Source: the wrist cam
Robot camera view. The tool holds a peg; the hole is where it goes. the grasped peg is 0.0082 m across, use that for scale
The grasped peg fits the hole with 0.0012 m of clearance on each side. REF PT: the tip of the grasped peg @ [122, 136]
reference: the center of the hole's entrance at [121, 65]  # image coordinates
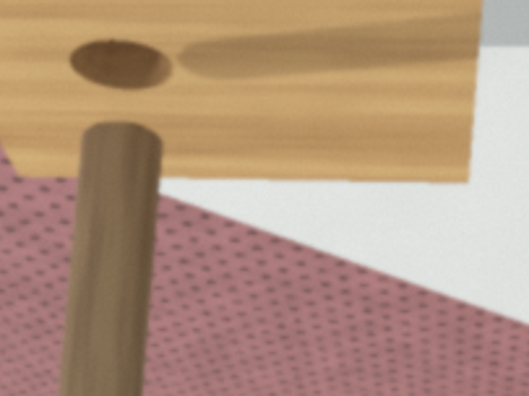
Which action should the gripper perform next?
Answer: It's lined up and straight, so push it straight in.

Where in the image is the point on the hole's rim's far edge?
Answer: [119, 89]

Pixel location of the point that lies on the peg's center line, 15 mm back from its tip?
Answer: [110, 278]

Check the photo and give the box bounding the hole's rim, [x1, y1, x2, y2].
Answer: [69, 39, 174, 89]

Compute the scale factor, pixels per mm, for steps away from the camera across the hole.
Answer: 4.6

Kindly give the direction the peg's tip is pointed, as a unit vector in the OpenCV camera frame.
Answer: [0.07, -0.98, 0.20]

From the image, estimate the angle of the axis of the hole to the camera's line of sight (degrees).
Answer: 63°

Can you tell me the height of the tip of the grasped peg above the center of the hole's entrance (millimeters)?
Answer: 7.3 mm

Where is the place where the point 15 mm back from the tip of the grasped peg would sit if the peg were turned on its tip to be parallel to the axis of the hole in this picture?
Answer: [110, 278]

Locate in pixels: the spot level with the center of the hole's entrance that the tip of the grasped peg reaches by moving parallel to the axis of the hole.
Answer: [128, 69]
